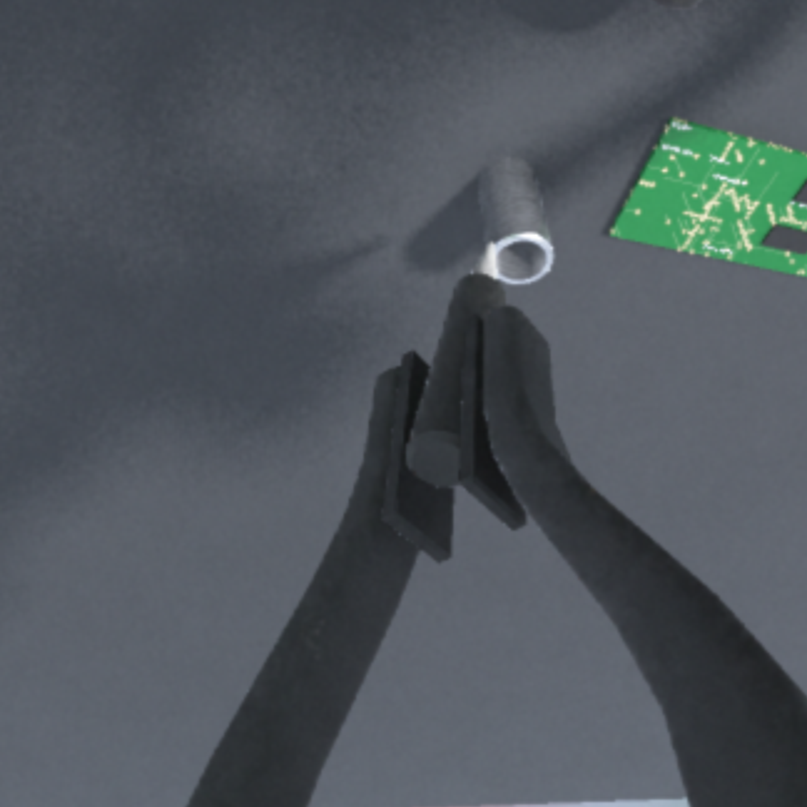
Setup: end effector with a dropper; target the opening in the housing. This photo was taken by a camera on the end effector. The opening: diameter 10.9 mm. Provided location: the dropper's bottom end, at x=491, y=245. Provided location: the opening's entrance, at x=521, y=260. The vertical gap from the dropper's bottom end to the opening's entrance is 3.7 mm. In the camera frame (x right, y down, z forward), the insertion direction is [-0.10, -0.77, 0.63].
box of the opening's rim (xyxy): [495, 240, 547, 280]
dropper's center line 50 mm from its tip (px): x=458, y=389
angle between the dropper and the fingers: 10°
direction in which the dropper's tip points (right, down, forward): [0.08, -0.55, 0.83]
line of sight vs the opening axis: 42°
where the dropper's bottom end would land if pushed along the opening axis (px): x=489, y=233
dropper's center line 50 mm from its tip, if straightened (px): x=520, y=456
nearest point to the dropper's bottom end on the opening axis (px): x=523, y=272

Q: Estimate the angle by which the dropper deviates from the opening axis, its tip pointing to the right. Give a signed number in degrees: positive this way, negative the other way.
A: 8

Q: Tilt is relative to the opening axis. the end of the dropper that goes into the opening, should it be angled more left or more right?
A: left

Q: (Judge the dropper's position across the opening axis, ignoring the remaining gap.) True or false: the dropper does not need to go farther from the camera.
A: False

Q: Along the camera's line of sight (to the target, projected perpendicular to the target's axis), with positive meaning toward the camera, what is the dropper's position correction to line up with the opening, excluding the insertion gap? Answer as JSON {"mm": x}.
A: {"mm": -8}

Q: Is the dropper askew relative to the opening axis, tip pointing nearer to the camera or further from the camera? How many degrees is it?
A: further, 18°
